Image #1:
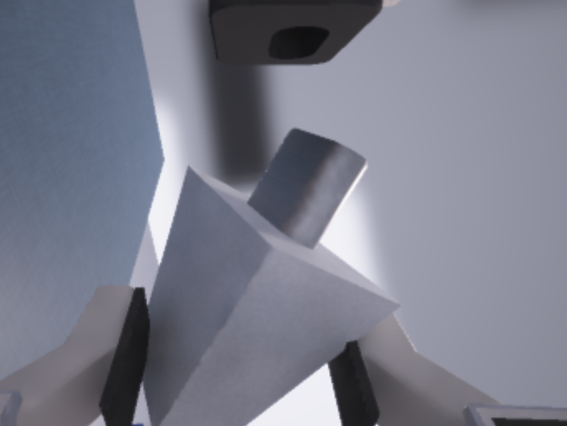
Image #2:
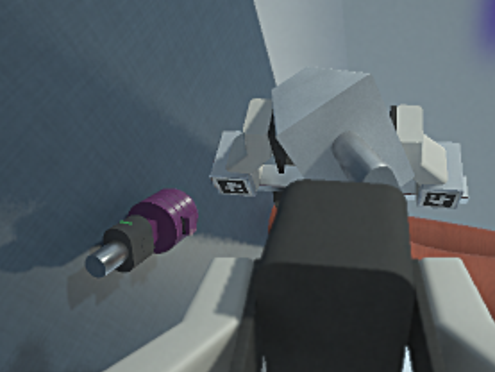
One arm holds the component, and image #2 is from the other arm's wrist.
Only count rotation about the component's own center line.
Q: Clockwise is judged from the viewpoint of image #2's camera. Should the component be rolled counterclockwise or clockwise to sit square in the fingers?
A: Clockwise
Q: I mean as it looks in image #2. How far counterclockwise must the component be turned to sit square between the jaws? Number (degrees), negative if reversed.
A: -26
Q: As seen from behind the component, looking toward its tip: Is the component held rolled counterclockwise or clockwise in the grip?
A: Clockwise
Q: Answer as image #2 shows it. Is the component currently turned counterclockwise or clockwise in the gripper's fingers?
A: Counterclockwise
